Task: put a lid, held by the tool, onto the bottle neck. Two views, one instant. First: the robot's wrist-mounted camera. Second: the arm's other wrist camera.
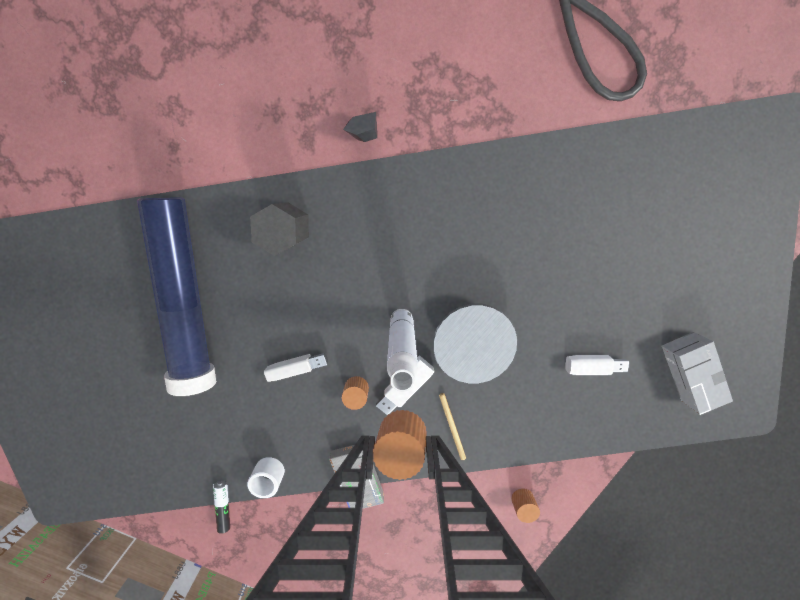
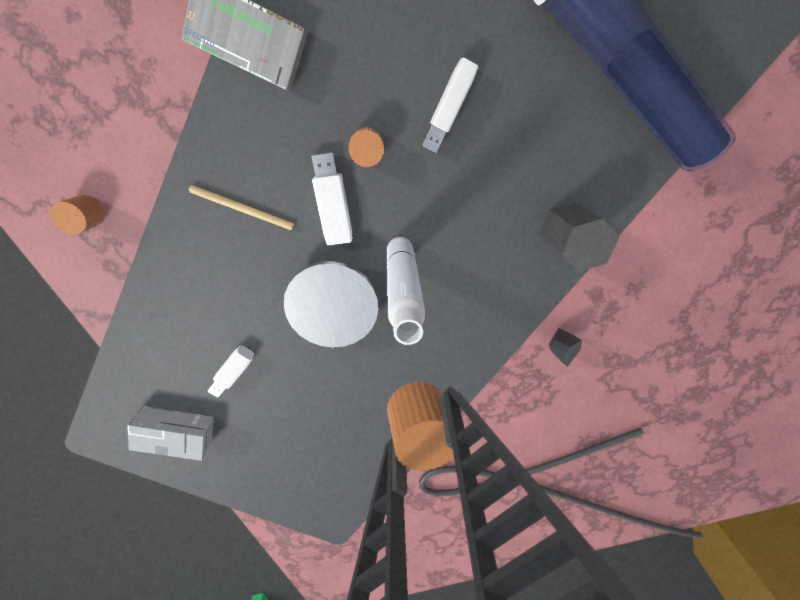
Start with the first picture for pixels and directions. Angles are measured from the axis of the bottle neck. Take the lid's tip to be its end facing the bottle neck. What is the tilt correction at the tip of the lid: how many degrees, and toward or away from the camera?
5° toward the camera
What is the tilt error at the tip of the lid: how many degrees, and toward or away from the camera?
5° away from the camera
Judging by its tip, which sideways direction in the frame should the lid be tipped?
Left
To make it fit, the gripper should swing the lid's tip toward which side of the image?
Left
